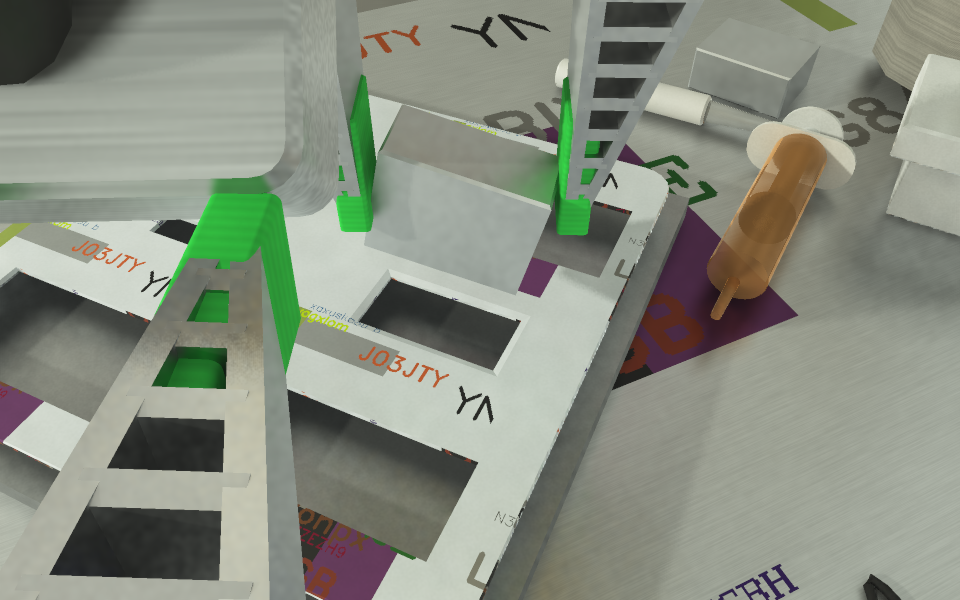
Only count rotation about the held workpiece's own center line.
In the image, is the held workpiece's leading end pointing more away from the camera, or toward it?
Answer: away
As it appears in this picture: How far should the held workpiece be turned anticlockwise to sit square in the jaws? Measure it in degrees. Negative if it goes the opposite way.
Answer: 12
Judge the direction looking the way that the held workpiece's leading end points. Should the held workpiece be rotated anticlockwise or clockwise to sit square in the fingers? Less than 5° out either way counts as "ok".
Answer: anticlockwise
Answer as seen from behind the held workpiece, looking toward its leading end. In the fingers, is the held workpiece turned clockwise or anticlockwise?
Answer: clockwise
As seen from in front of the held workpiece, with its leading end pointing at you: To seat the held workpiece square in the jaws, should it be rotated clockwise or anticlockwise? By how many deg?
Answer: 12° clockwise
